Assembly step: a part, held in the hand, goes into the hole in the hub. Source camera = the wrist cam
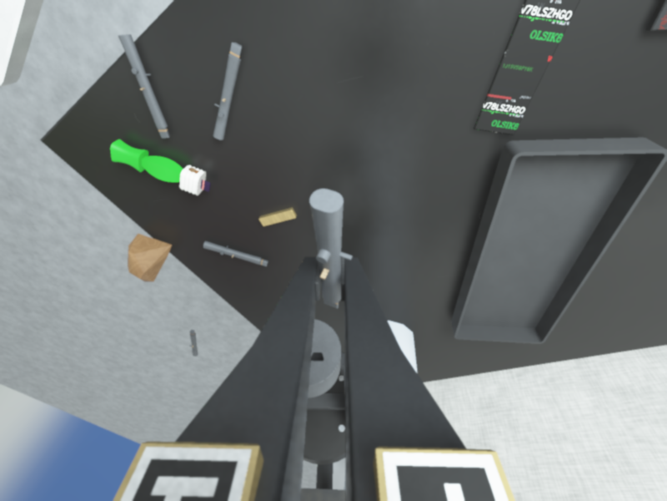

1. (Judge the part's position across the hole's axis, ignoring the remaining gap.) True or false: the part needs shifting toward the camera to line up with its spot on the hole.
True

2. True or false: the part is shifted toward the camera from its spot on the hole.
False

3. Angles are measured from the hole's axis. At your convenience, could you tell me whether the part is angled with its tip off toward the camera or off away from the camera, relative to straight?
Away

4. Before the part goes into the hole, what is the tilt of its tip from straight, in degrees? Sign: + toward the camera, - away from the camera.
-10.3°

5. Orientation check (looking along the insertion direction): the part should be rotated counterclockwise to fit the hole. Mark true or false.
True

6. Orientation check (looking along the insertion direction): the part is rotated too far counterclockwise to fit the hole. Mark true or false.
False

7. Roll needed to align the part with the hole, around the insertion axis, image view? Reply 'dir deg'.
ccw 21.4

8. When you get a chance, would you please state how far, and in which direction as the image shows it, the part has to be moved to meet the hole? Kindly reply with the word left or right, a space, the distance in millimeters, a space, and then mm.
left 8.8 mm

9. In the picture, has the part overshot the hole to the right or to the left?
It has overshot to the right.

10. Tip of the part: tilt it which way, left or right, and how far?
1.6° to the left
